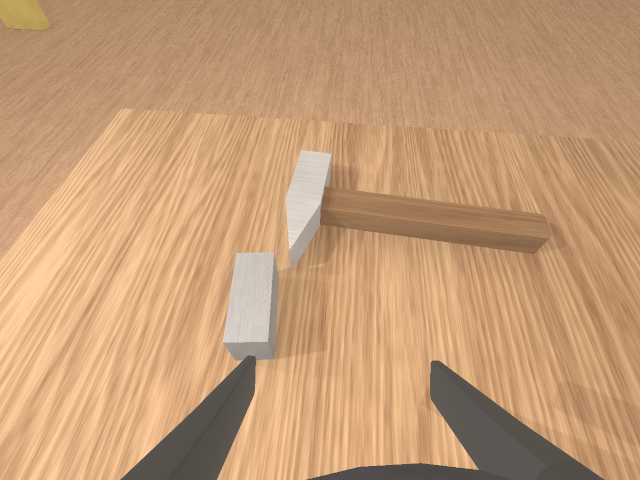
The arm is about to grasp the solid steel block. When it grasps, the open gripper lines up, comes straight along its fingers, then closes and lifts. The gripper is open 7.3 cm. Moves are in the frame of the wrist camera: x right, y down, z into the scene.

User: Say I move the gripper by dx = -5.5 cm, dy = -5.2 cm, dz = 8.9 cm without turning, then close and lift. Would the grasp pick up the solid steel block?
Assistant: No
